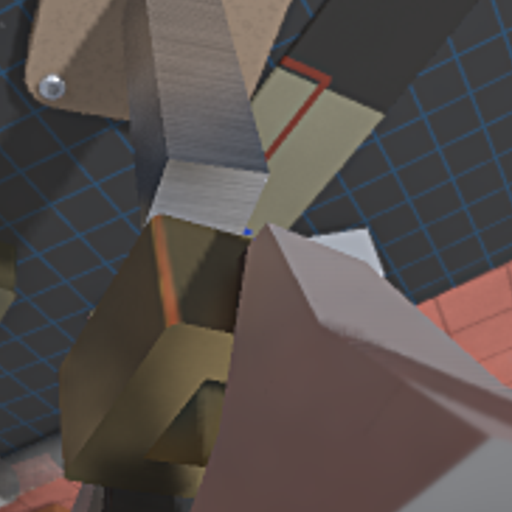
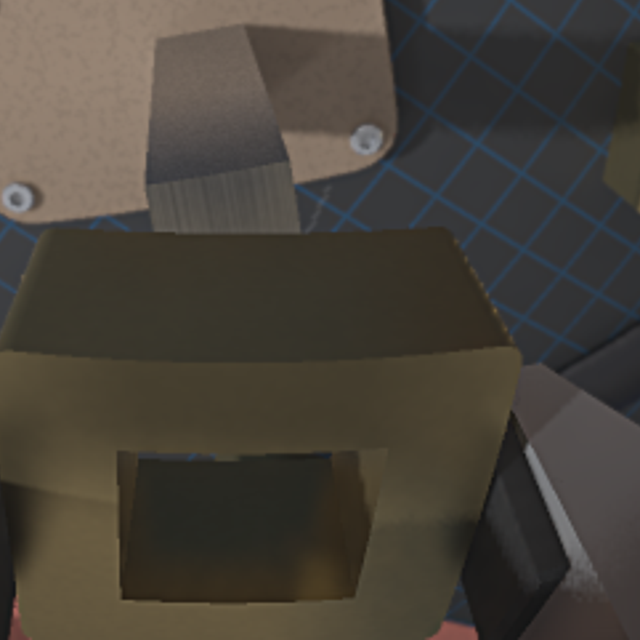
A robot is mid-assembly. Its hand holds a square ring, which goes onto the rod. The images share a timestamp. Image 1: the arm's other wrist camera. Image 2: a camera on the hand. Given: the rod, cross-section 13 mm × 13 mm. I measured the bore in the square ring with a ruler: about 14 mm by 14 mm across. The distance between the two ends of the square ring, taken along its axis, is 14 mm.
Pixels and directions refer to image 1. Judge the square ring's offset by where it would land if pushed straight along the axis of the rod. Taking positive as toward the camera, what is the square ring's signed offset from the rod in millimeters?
+1.3 mm

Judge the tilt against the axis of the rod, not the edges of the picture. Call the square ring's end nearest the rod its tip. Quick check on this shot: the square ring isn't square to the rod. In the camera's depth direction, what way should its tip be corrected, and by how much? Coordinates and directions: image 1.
Toward the camera, 2°

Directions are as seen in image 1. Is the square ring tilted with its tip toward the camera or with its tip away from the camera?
It's tilted 2° with its tip away from the camera.

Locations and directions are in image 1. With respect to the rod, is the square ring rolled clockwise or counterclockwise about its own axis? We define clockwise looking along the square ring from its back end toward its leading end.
clockwise

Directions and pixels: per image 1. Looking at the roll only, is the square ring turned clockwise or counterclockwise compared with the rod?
clockwise

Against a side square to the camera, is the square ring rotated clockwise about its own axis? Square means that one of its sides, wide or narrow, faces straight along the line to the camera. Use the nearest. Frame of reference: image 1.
yes
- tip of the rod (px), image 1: (204, 204)
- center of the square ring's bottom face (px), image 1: (215, 326)
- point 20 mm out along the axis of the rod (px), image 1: (229, 329)
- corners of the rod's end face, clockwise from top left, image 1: (168, 159), (269, 173), (237, 245), (141, 233)
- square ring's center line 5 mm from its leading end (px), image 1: (222, 362)
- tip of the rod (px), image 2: (228, 236)
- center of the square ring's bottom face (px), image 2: (240, 392)
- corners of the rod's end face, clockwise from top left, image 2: (144, 185), (290, 160), (308, 281), (169, 305)
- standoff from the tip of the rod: 20.3 mm
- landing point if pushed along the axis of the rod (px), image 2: (224, 255)
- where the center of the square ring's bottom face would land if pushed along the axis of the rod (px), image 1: (191, 199)
